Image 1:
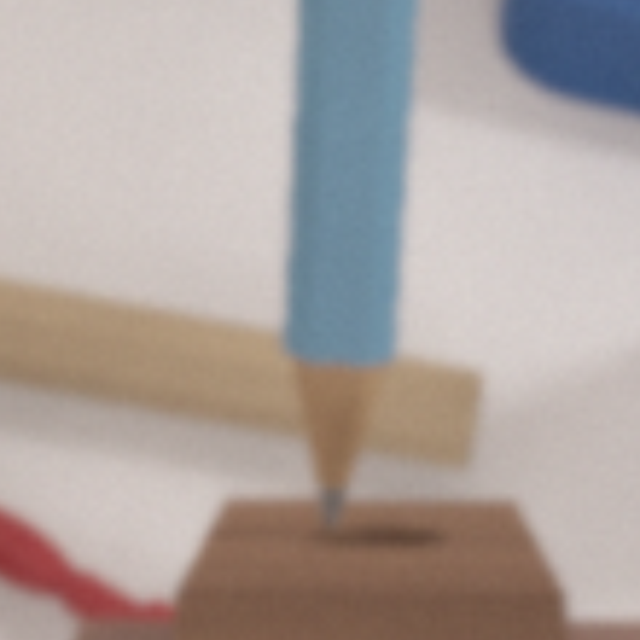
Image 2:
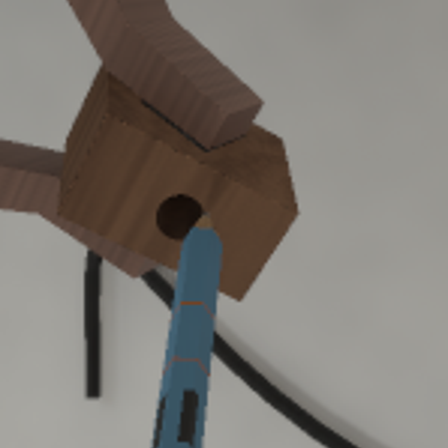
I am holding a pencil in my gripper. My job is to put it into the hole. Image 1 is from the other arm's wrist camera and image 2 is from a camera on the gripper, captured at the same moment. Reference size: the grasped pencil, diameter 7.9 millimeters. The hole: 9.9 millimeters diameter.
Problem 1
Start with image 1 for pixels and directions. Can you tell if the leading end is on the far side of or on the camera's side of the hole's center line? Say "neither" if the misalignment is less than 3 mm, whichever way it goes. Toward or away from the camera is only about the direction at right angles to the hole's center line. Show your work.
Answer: Image 1: leading end at (330, 526), hole at (377, 537)
Image 2: leading end at (206, 213), hole at (180, 217)
Let g be the gap along the axis, d the offset away from image 1's camera, and s the offset to the right in image 1
s ≈ -3.3 mm
In image 1 it looks 0.8 mm out along the axis: 0.99 g + 0.15 d = 0.8
In image 2 it looks 5.2 mm across the axis (right is positive): 0.86 d - 0.51 s = 5.2
Solving: g = 0.2 mm, d = 4.1 mm
Answer: far side

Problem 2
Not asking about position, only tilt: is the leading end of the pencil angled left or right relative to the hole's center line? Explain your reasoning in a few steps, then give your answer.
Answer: Leading end at (330, 526)
30 mm back along its center line: (353, 81)
If it were straight, that would be at (325, 80)
The difference has a component of 28.7 px right
At about 15.04 px/mm, that's 28.7 / 15.04 = 1.9 mm
Its tail end leans asin(1.9 / 30) = 4° that way, so its leading end points left
Answer: left

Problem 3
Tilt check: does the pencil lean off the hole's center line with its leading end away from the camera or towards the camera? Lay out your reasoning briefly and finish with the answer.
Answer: If it were straight, the pencil would be seen about 82° from end-on
It's seen about 77° from end-on
Its tail end leans 82 - 77 = 5° towards the camera, so its leading end points away from the camera
Answer: away

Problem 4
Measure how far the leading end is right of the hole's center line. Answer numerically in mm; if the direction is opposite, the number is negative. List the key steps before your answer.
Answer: Leading end at (330, 526), hole at (377, 537)
Gap along the axis ≈ 0.2 mm
Pushed straight in, it lands at (330, 528)
Its miss has a component of 46.6 px left
Scale that way ≈ 14.28 px/mm
Offset = 46.6 / 14.28 = 3.3 mm
Answer: -3.3

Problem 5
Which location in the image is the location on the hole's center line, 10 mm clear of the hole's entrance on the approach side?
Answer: (376, 390)

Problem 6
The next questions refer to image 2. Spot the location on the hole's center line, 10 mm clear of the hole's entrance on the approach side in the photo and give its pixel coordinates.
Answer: (181, 242)

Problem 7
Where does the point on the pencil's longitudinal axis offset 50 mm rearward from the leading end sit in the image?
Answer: (188, 358)

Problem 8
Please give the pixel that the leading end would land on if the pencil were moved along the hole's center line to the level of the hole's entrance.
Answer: (206, 213)
